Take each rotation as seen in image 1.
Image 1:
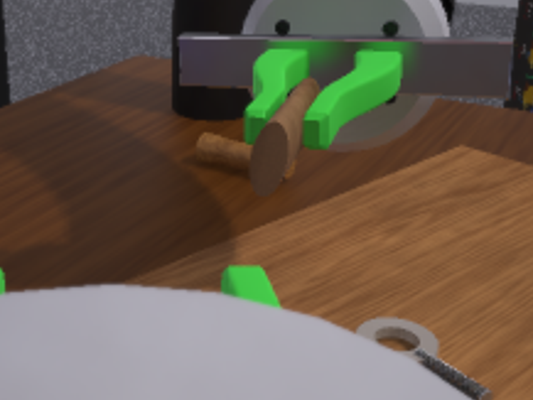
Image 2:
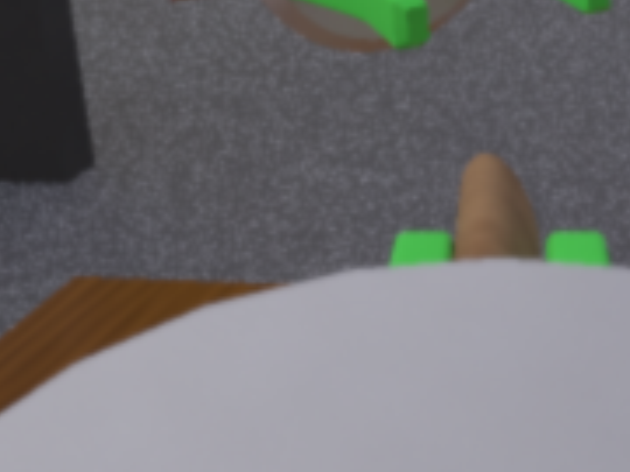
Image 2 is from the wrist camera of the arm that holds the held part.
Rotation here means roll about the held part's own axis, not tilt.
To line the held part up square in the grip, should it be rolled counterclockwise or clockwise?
Counterclockwise
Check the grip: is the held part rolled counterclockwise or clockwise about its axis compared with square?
Clockwise
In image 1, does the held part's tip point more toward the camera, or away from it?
Toward
